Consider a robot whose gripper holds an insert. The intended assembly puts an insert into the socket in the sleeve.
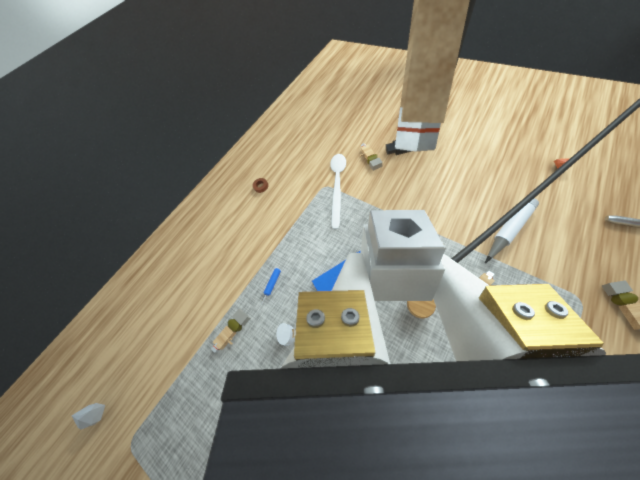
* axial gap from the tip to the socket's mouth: 0.0253 m
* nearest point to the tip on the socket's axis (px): (422, 149)
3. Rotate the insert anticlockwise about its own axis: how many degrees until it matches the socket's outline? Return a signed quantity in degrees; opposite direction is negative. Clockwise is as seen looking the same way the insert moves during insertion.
+10.6
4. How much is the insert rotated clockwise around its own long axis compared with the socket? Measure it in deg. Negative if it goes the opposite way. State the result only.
+10.6
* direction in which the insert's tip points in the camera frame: [-0.01, 0.89, 0.46]
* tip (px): (414, 148)
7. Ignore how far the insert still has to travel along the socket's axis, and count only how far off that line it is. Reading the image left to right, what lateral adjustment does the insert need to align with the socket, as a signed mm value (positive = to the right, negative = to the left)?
+2.1 mm
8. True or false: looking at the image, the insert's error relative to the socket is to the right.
False
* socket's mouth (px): (404, 226)
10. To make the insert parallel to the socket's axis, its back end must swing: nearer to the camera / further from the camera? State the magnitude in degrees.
10.7° nearer
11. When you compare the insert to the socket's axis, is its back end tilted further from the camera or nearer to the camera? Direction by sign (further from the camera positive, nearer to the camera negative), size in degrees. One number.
+10.7
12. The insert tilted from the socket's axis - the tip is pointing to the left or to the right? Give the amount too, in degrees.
2.9° right
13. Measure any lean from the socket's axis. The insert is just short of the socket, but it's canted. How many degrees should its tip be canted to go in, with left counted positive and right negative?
+2.9°
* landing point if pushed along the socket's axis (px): (397, 225)
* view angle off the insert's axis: 82.3°
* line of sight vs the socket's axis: 54.7°
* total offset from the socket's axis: 0.0021 m
